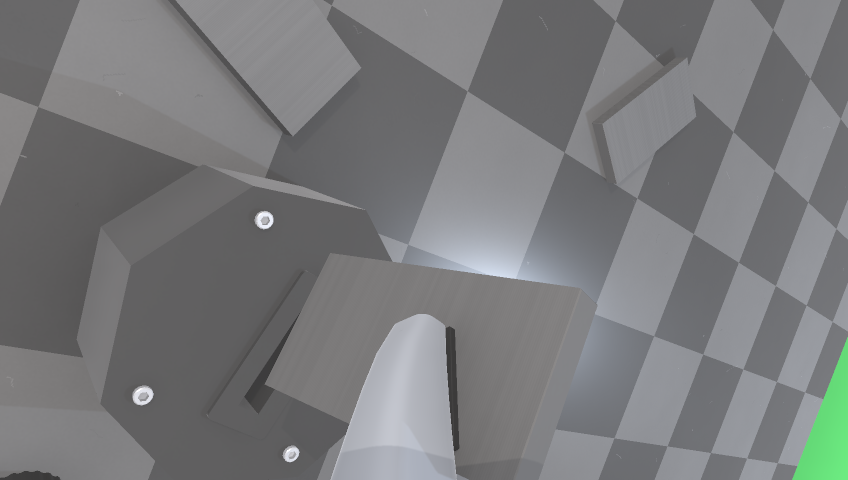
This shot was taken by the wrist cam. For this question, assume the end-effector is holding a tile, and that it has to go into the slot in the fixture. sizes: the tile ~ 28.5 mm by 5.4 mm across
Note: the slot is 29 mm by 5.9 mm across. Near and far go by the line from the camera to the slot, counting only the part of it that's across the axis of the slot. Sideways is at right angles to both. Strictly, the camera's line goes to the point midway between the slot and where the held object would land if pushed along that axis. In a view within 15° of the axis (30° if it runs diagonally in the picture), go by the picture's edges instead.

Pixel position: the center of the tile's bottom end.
(308, 321)
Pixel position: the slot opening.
(283, 356)
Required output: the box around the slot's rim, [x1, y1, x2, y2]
[238, 298, 327, 414]
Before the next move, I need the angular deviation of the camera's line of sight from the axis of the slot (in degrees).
33
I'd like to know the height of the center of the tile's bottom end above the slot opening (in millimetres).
20.1
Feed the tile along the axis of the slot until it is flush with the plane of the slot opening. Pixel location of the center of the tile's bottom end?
(270, 292)
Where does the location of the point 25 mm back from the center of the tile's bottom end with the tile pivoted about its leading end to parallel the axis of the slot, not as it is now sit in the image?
(371, 370)
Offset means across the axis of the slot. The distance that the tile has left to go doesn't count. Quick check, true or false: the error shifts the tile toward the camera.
True
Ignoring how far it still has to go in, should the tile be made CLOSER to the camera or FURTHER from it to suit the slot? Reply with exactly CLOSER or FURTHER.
FURTHER
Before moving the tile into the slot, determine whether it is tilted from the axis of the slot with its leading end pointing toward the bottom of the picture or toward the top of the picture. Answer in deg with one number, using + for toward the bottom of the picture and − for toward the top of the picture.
12
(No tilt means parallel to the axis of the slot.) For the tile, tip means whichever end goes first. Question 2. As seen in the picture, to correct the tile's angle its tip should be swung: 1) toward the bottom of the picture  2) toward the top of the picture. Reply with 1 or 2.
2
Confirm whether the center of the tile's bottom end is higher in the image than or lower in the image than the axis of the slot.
Higher
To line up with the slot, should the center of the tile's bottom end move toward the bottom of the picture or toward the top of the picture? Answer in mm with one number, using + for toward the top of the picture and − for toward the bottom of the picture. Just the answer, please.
-8.8
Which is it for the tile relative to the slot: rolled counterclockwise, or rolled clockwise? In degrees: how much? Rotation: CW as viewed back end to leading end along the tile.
1 deg counterclockwise
